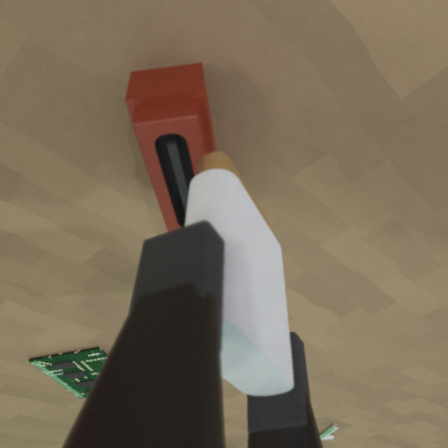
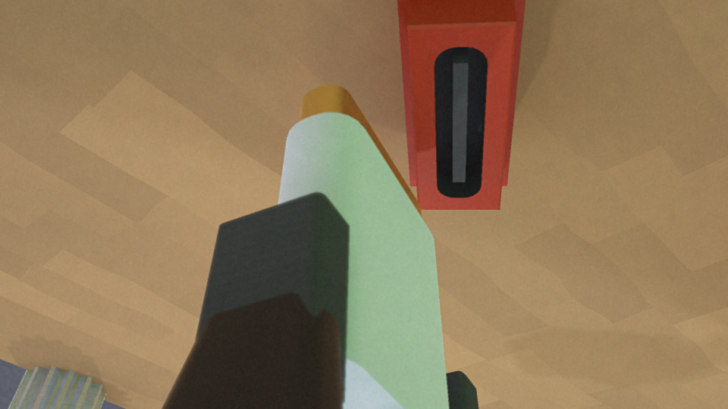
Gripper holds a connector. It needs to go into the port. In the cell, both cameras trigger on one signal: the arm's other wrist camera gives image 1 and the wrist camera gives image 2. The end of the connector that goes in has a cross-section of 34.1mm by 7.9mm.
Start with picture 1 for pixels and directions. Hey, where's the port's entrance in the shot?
x=181, y=186

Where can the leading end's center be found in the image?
x=239, y=199

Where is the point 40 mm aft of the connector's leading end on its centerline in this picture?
x=239, y=339

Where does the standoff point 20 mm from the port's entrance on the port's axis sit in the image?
x=180, y=239

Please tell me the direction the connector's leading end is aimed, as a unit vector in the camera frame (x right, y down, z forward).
[0.00, -0.74, 0.67]

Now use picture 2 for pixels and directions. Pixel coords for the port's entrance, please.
x=459, y=131

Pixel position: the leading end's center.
x=366, y=161

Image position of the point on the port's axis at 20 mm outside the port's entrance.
x=460, y=220

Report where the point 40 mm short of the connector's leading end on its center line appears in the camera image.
x=365, y=385

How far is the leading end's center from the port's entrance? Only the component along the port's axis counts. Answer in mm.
7.8 mm

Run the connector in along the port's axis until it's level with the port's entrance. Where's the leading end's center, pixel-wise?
x=370, y=129

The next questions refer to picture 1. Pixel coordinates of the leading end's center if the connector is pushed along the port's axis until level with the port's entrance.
x=236, y=180

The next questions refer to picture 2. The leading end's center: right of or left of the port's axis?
Left

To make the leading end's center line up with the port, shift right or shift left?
Right

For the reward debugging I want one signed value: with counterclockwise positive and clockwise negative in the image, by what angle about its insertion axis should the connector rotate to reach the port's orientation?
-20°

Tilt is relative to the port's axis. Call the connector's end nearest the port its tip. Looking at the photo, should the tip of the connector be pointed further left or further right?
It should be pointed further right.

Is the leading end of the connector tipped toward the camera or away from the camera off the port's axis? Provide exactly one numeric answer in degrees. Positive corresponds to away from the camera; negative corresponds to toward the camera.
1
